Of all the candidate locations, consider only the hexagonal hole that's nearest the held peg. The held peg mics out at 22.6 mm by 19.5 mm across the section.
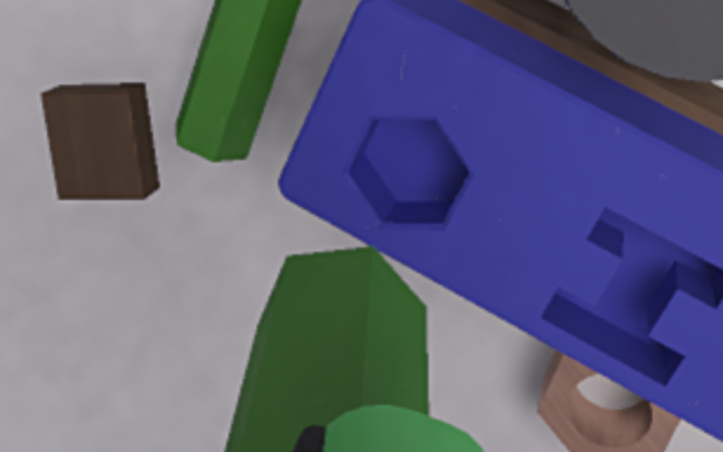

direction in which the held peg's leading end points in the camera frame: [0.03, -0.31, 0.95]
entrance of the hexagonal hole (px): (406, 173)
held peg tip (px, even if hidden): (341, 312)
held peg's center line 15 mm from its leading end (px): (332, 387)
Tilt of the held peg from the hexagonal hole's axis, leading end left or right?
left
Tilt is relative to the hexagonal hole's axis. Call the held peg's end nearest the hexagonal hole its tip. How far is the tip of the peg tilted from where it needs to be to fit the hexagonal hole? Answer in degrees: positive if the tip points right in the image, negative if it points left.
-13°
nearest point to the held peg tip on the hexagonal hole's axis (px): (288, 349)
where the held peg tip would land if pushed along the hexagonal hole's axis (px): (443, 147)
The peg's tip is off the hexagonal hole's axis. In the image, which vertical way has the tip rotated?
Up
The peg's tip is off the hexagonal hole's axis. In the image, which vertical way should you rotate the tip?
Down
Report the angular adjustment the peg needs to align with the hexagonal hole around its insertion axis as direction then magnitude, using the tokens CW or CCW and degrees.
CW 2
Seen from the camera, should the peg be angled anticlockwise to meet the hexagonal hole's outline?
No
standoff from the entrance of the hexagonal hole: 70 mm
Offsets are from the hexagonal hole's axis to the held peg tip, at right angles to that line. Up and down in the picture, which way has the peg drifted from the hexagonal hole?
Up
